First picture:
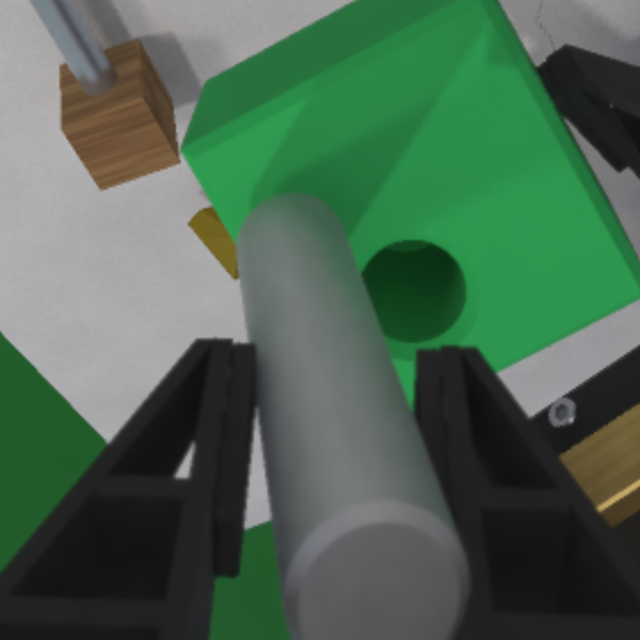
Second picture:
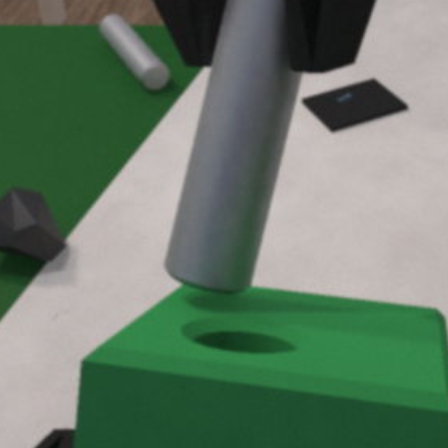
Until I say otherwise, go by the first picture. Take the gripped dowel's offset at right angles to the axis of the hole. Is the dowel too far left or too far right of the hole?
left
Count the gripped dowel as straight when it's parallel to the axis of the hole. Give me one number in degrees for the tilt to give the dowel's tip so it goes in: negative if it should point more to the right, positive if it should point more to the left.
-8.5°
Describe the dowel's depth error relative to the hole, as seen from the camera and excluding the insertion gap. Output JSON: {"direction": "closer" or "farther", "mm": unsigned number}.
{"direction": "closer", "mm": 7.3}
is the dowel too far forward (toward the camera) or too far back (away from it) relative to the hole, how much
too far forward, 7.3 mm
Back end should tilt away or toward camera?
away
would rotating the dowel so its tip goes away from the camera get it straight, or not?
no
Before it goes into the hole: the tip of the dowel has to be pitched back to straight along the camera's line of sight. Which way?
Toward the lens
